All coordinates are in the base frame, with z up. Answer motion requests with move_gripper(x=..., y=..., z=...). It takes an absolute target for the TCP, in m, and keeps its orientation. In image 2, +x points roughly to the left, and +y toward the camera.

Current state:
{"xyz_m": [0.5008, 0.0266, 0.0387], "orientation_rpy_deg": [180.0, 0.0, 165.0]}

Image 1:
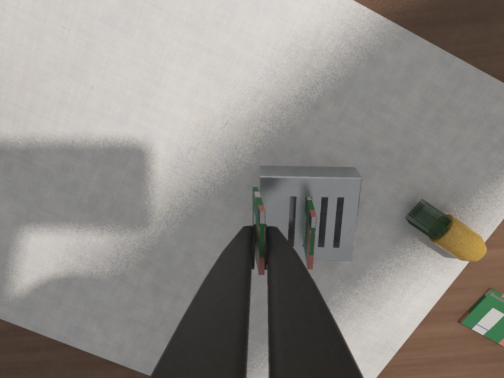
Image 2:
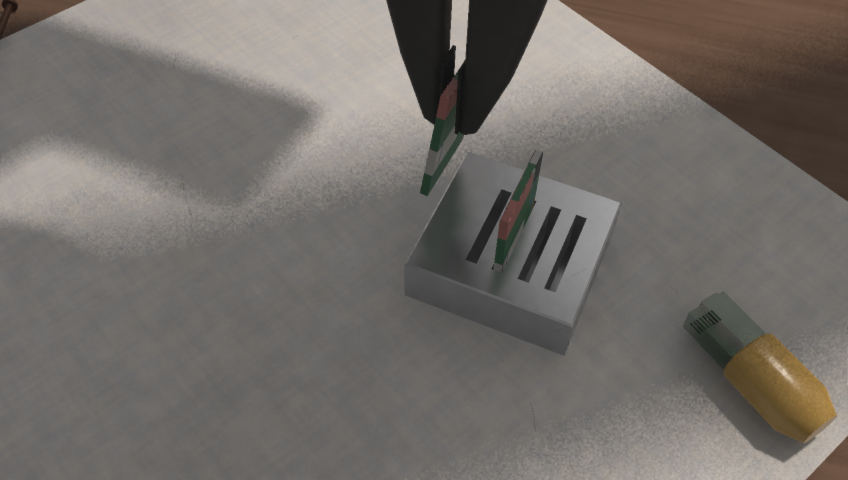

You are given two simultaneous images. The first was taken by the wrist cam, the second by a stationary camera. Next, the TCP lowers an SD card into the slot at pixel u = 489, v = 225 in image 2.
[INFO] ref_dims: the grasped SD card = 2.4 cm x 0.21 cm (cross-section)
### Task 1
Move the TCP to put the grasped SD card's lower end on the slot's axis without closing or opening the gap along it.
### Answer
move_gripper(x=0.4869, y=0.0377, z=0.0387)
